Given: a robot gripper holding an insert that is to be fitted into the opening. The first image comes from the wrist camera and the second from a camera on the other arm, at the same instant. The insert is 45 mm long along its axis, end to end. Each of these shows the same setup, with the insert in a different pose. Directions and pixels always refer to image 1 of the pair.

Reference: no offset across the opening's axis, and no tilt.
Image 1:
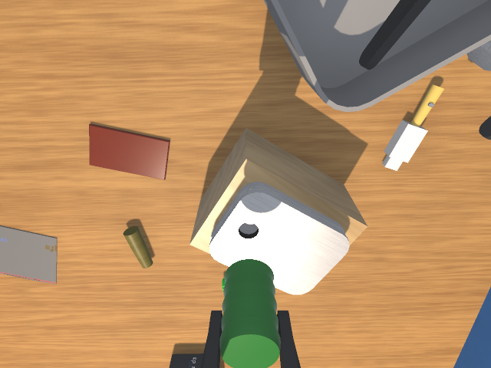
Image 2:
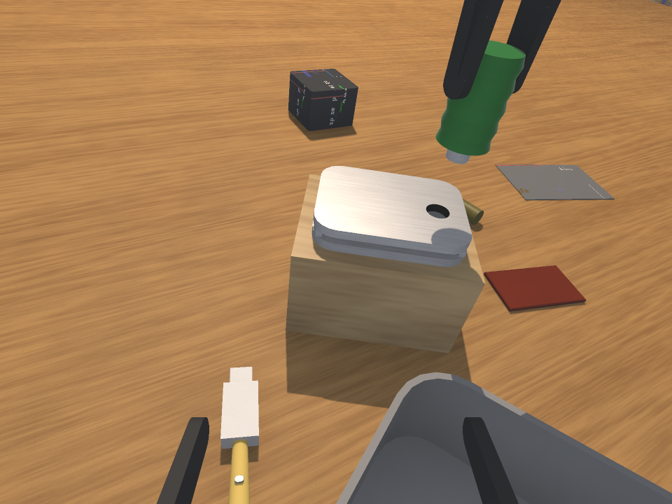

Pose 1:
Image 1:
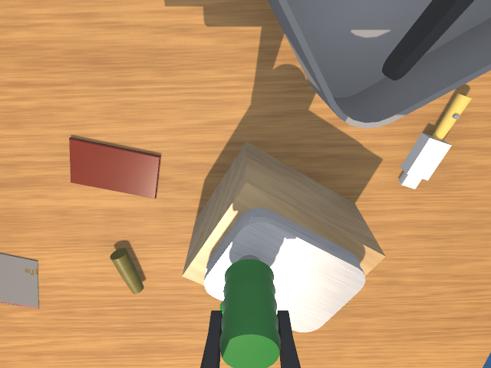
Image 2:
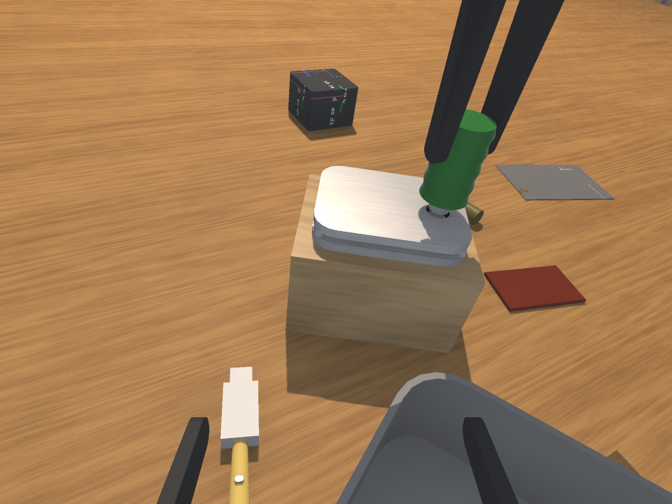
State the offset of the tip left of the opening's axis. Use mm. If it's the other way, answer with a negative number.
0

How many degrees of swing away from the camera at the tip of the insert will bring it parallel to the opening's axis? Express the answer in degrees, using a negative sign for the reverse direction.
0

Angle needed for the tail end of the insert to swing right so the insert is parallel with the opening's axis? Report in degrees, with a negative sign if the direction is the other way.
0
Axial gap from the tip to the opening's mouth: 1 mm

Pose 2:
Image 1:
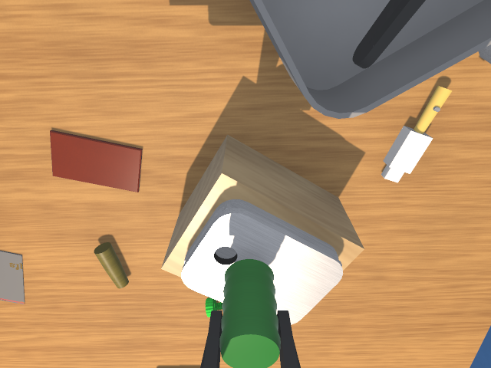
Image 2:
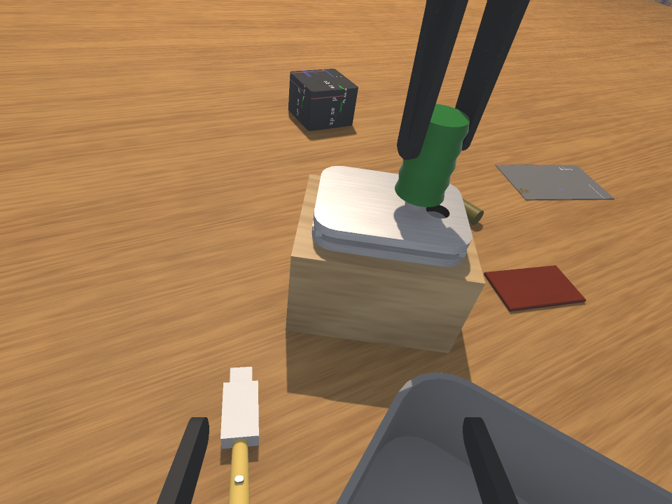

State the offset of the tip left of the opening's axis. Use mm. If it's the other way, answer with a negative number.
-11

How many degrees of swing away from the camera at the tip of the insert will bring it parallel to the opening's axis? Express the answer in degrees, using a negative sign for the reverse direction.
0

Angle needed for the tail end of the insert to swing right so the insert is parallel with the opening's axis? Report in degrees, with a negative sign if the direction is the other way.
0
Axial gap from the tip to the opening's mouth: 3 mm

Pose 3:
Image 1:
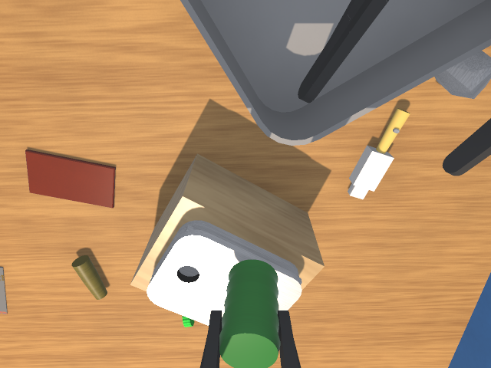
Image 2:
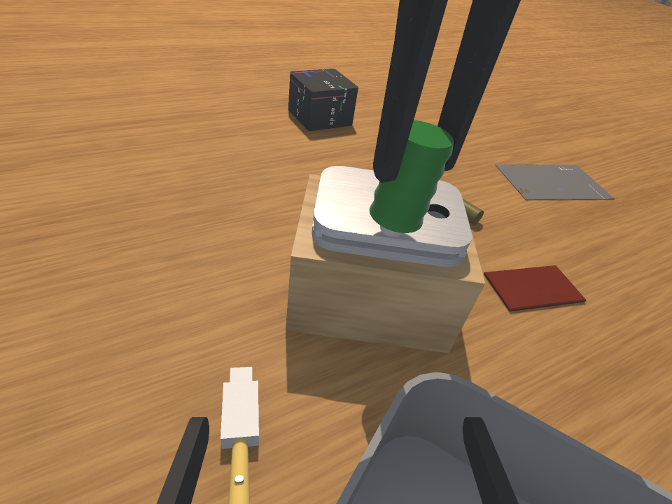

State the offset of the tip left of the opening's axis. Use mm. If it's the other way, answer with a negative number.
-32

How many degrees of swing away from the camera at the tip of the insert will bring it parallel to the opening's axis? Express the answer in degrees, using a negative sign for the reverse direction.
-1

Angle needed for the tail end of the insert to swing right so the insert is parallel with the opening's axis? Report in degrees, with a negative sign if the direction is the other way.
4
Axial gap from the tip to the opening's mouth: 3 mm
